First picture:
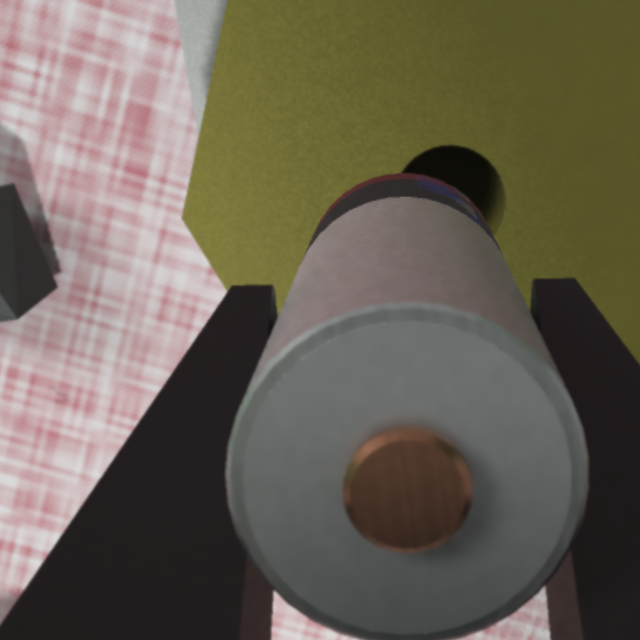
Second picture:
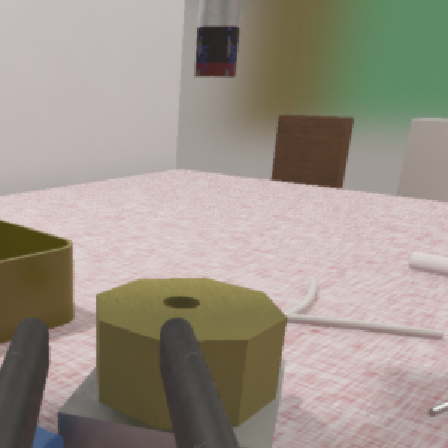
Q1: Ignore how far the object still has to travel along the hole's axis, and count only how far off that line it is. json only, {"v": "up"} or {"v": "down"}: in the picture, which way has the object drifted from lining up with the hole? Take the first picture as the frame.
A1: {"v": "up"}
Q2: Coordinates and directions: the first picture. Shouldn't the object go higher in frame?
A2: No
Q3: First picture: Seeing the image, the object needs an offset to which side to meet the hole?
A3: The right
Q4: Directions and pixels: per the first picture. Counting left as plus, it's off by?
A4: 6.5 mm
